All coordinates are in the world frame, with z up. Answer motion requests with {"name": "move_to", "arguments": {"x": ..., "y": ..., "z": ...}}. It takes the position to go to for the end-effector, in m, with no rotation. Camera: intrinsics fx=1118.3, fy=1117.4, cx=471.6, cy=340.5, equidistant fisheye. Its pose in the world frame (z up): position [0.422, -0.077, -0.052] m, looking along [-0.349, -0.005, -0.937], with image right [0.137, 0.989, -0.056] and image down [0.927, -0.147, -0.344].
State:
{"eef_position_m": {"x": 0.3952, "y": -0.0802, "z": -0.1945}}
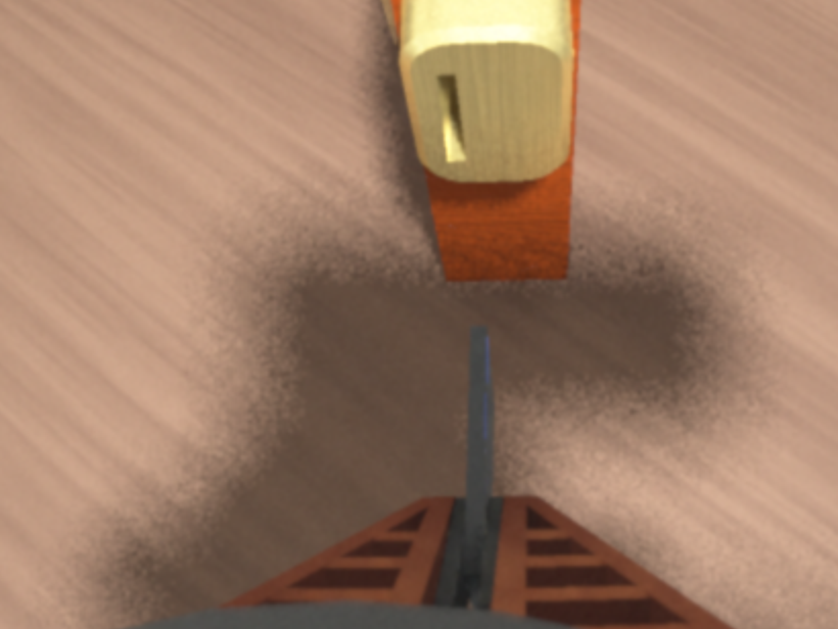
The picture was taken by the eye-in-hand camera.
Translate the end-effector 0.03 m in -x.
{"name": "move_to", "arguments": {"x": 0.3652, "y": -0.0802, "z": -0.1945}}
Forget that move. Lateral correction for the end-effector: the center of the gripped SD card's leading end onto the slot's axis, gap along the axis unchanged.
{"name": "move_to", "arguments": {"x": 0.3946, "y": -0.0846, "z": -0.1960}}
